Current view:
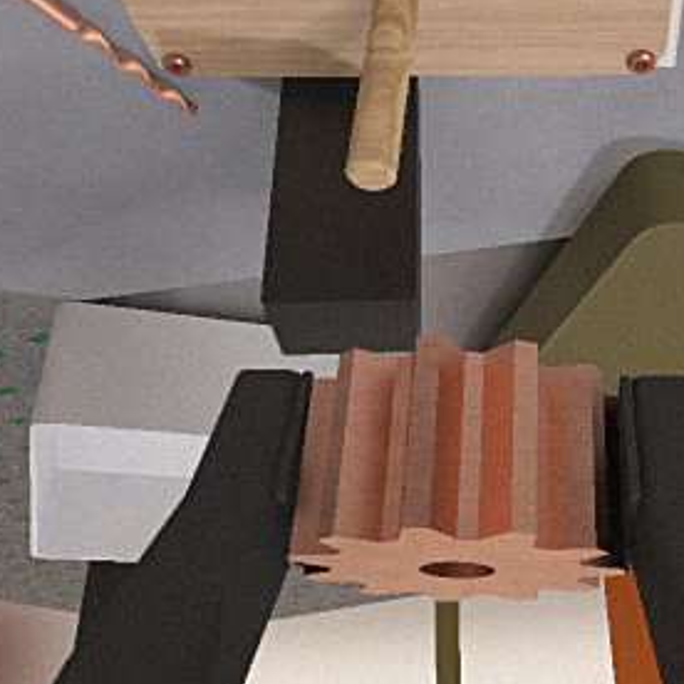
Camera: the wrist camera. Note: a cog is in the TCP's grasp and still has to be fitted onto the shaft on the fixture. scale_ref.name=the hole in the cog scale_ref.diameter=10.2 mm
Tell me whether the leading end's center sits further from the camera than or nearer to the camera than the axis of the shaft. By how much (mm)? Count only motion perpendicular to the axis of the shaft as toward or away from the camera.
nearer, 14 mm
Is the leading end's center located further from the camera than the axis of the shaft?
no
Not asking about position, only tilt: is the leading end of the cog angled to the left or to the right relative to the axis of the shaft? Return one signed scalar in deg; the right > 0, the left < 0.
-1
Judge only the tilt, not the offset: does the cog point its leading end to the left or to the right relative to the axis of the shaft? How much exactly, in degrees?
left, 1°
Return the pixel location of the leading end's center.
(465, 399)
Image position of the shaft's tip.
(370, 179)
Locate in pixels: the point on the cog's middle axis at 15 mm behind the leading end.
(460, 503)
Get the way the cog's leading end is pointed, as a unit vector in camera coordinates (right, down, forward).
[0.02, -0.85, 0.52]
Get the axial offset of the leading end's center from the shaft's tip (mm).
45 mm
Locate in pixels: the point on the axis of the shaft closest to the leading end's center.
(334, 420)
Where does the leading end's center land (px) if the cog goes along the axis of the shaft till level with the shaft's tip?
(483, 147)
